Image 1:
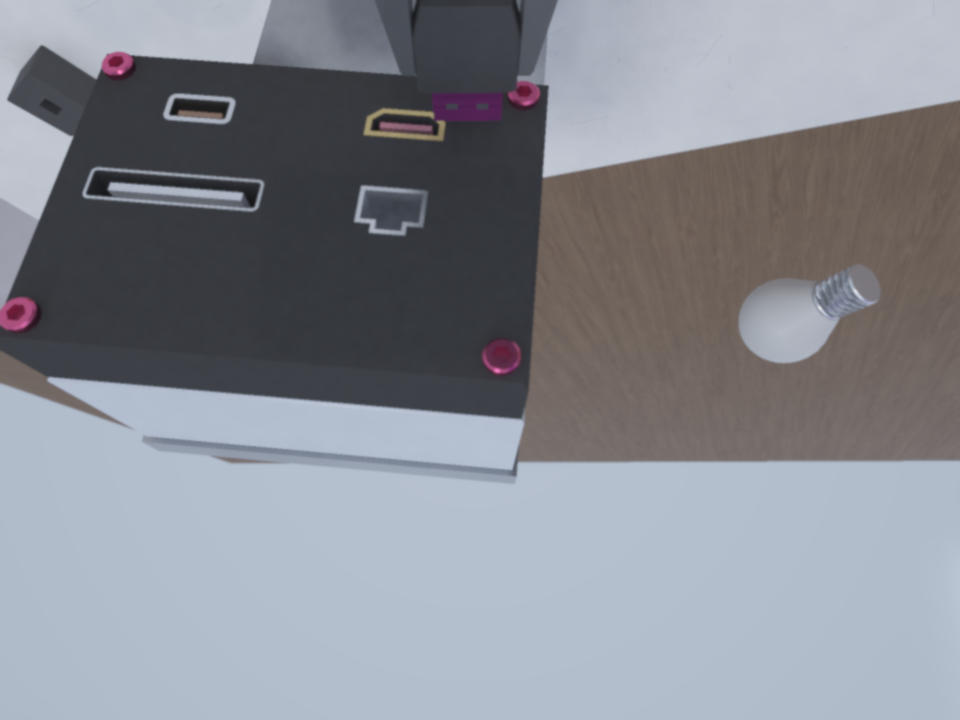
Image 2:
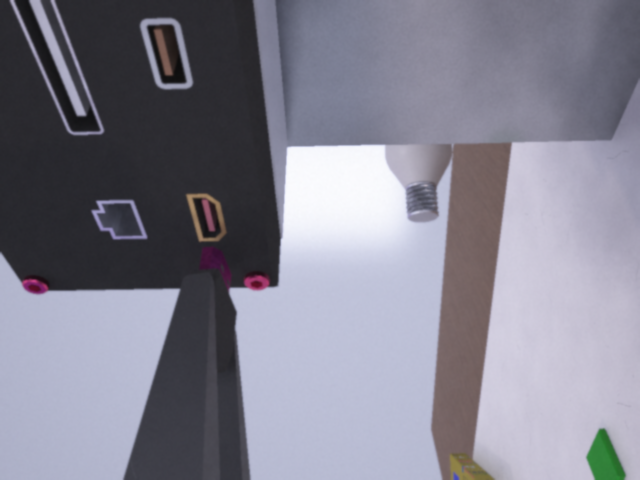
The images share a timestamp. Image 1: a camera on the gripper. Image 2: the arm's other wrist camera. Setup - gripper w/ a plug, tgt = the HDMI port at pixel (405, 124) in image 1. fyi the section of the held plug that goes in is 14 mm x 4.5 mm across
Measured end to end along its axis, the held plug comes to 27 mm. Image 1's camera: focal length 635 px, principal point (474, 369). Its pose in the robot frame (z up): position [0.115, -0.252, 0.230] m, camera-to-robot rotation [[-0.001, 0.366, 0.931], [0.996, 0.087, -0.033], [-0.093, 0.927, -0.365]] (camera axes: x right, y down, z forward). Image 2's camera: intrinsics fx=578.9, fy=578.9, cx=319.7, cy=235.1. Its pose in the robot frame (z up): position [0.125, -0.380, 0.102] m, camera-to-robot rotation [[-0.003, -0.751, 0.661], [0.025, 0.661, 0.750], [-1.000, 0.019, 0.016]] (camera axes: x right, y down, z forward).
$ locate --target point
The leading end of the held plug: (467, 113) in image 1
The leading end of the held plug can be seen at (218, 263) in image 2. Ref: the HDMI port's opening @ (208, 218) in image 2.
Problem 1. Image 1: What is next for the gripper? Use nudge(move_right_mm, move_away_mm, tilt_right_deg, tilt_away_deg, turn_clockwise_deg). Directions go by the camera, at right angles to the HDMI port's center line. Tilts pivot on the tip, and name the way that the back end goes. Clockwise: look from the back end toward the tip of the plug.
nudge(-13.3, 1.4, 0, 0, 6)
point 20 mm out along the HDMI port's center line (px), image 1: (394, 46)
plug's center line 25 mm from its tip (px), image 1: (466, 6)
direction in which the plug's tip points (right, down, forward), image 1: [0.00, 0.37, 0.93]
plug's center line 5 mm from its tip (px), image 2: (216, 278)
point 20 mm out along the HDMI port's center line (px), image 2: (197, 283)
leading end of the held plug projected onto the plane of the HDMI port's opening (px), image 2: (220, 252)
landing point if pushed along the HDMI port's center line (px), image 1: (467, 125)
